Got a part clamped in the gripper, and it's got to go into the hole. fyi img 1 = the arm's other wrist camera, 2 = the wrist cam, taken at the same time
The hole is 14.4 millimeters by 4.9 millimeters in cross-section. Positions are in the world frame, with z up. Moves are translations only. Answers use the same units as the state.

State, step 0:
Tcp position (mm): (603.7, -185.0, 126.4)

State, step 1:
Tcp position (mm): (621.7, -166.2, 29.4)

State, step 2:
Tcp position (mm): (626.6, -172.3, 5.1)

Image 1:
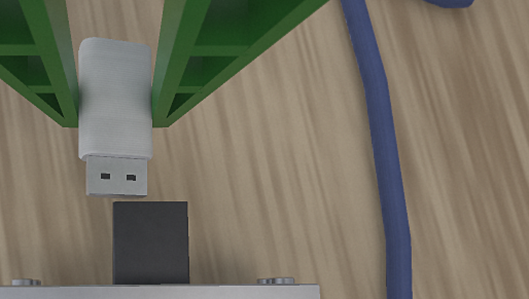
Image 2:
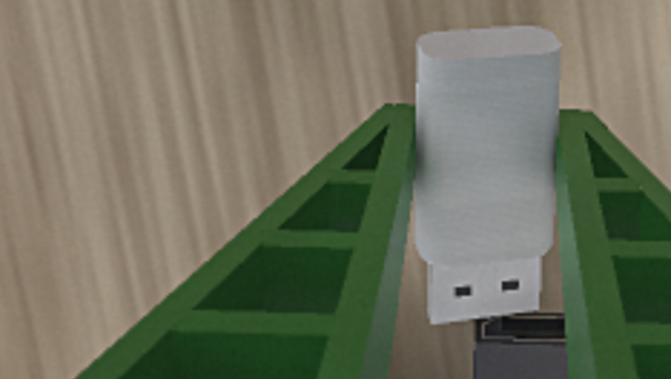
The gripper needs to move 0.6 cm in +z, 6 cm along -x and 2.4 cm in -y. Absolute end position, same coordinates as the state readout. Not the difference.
(566.6, -196.3, 11.1)
